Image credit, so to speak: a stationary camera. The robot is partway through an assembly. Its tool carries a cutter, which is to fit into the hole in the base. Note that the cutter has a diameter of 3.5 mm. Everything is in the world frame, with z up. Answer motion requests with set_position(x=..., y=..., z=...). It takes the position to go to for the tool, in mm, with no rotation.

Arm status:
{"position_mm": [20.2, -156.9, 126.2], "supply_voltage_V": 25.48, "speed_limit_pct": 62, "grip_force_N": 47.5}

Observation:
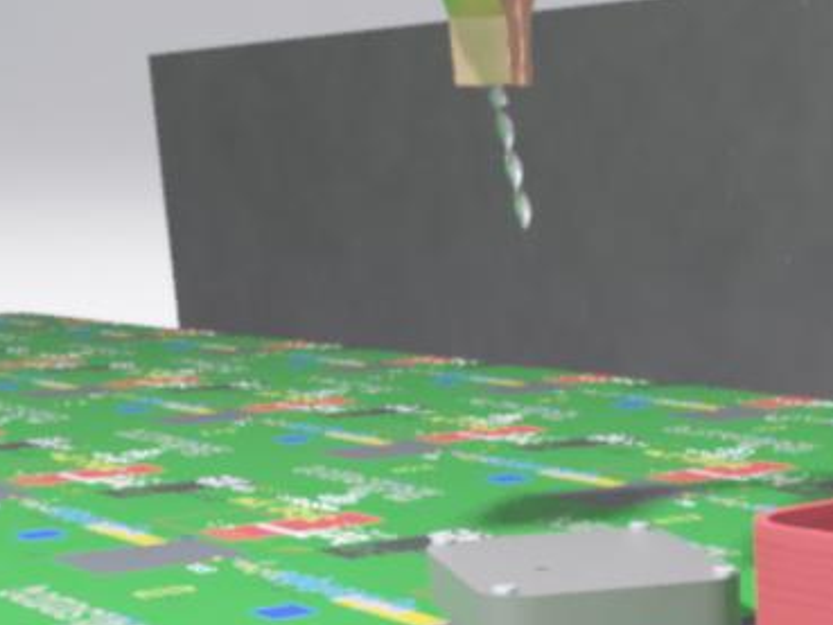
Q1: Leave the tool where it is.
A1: set_position(x=20.2, y=-156.9, z=126.2)
